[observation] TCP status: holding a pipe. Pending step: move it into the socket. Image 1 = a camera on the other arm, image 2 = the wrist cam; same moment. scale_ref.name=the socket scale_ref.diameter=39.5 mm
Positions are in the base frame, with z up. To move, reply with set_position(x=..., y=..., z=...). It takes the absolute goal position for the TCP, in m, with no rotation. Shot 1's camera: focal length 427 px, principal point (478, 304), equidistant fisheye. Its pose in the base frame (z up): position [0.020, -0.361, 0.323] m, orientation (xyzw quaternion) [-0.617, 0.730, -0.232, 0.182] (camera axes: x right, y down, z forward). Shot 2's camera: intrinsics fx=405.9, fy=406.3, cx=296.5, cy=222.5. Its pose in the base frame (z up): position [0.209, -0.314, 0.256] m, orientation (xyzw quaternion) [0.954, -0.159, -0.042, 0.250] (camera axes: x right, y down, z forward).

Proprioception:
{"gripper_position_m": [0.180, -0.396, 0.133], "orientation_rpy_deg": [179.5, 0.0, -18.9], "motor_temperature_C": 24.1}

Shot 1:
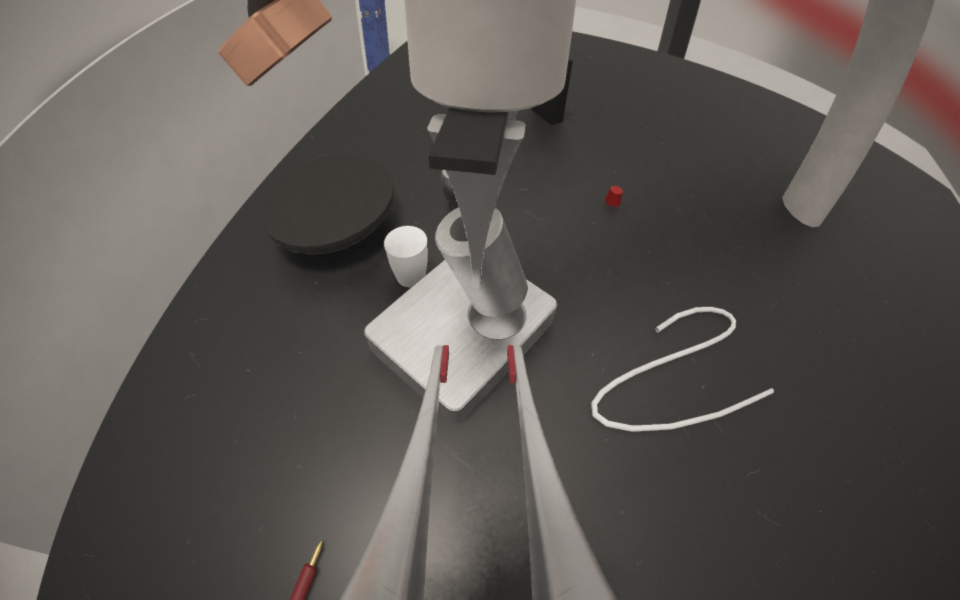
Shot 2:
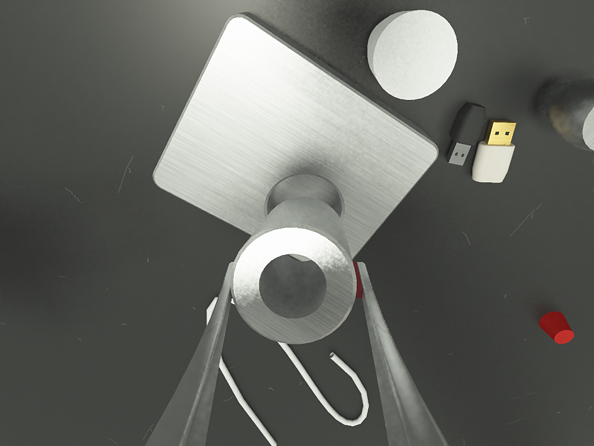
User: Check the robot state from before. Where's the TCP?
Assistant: [0.180, -0.396, 0.133]
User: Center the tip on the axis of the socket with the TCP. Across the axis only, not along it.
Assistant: set_position(x=0.181, y=-0.397, z=0.133)
